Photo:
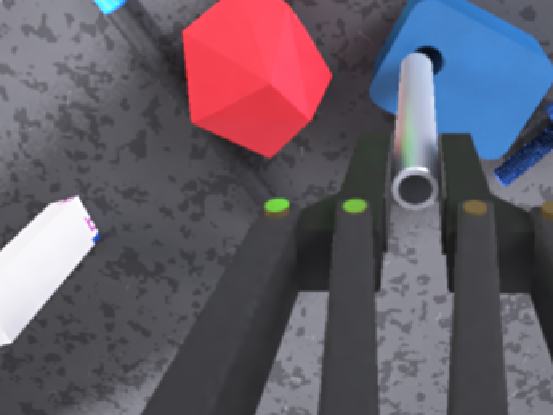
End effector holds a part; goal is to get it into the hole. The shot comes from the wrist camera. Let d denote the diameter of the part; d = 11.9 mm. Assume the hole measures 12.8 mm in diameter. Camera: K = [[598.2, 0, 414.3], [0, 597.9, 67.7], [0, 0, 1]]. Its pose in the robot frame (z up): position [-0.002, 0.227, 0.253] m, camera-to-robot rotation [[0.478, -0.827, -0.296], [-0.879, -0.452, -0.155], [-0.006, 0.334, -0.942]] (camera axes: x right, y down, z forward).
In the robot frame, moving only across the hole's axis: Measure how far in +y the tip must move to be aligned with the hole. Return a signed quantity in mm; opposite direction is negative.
-4
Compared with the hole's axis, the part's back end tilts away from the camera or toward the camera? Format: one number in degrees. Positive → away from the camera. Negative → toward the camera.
0.0
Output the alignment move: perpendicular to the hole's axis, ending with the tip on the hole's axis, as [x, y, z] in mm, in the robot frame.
[1.7, -3.7, 0.0]
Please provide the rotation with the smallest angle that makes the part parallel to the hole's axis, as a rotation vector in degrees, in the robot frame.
[0, 0, 0]
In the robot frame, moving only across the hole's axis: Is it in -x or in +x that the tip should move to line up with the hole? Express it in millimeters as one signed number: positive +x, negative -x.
2
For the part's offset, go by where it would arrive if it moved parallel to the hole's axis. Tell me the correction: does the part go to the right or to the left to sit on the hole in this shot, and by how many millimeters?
To the right, 4 millimeters
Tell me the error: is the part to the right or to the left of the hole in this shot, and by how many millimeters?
To the left, 4 millimeters
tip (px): [416, 67]
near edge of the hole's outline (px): [426, 47]
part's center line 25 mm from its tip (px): [416, 92]
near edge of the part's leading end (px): [416, 53]
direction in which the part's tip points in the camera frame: [0.01, -0.33, 0.94]
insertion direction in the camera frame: [0.01, -0.33, 0.94]
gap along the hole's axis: 7 mm
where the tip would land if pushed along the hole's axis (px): [416, 62]
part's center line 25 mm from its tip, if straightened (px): [416, 92]
